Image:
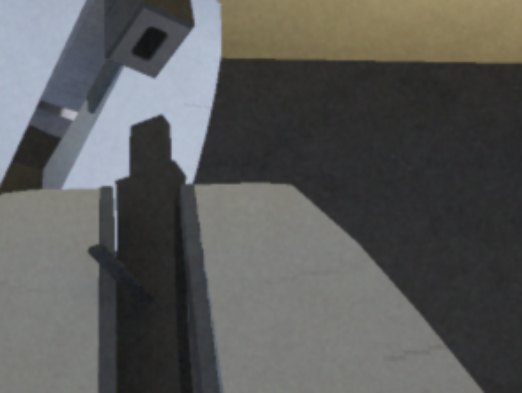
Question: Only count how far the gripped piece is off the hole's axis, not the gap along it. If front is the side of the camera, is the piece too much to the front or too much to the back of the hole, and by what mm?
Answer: Too much to the back, 1.4 mm.

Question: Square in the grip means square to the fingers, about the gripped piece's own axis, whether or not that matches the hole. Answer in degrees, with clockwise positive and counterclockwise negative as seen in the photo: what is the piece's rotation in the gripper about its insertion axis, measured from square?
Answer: -28°

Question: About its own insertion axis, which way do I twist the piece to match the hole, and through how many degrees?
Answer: Counterclockwise, through 32 degrees.

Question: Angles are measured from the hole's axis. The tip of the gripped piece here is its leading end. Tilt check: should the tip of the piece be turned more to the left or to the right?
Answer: left
